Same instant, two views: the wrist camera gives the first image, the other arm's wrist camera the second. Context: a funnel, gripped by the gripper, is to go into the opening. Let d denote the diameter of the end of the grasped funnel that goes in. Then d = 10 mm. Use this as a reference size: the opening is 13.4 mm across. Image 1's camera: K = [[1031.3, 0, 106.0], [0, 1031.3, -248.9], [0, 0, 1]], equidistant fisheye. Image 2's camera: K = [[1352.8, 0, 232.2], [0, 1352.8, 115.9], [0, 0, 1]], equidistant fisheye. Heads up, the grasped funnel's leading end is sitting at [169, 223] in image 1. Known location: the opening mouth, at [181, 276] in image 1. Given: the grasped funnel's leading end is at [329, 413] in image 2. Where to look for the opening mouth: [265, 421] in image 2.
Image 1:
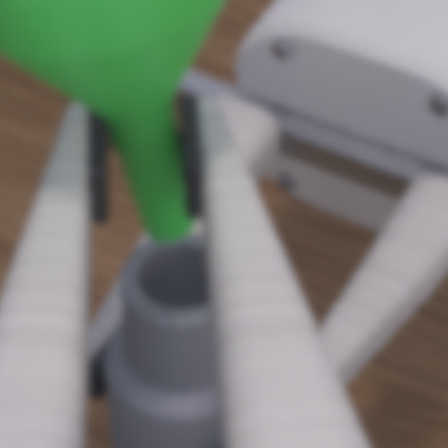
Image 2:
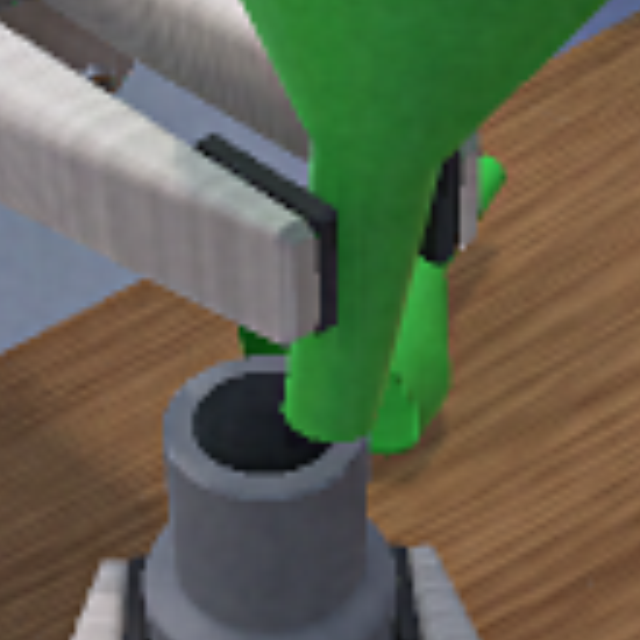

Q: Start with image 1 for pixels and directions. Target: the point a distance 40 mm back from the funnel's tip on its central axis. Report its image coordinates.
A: [113, 19]

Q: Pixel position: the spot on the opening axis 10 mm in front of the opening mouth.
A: [181, 233]

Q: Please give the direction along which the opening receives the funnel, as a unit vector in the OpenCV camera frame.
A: [0.05, 0.94, 0.35]

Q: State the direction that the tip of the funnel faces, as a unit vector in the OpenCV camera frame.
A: [0.22, 0.92, 0.33]

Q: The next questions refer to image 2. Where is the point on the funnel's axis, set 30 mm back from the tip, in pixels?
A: [386, 93]

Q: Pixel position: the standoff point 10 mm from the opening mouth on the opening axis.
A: [263, 337]

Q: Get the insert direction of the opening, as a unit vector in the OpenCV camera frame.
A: [0.03, 0.85, 0.52]

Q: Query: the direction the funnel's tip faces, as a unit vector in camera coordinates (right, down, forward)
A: [-0.11, 0.90, 0.43]

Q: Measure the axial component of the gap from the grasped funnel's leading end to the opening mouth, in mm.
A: 5.0 mm

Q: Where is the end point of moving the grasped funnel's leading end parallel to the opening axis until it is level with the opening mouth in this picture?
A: [329, 454]

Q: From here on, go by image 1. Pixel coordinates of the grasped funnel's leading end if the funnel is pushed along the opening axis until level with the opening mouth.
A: [169, 244]

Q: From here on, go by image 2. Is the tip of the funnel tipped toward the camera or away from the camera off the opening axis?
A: Toward

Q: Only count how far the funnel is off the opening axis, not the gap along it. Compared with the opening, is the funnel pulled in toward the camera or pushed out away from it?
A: Pulled in

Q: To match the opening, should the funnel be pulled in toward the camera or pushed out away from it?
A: Pushed out

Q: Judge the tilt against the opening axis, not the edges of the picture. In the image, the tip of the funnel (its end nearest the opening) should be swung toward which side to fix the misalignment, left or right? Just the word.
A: right

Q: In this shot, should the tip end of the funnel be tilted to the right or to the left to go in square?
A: It should be tilted to the right.
